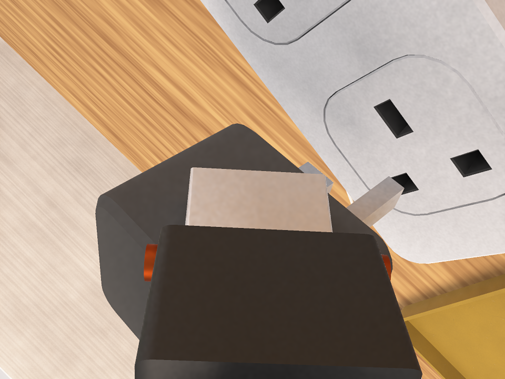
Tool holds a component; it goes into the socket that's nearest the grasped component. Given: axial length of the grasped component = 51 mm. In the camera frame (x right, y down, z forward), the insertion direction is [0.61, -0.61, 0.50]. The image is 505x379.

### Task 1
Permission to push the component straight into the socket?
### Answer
No. Swing the component's back end 10° to the right and 4° further from the camera, pivoting on its leading end. Twist it 33° clockwise, as seen from its back end. Move the component 4 mm to the right and 3 mm nearer to the camera. Then slide it straight in.
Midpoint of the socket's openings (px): (411, 144)
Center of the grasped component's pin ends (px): (344, 197)
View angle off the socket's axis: 46°
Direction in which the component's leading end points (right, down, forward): [0.72, -0.46, 0.53]
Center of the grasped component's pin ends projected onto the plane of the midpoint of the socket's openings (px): (392, 141)
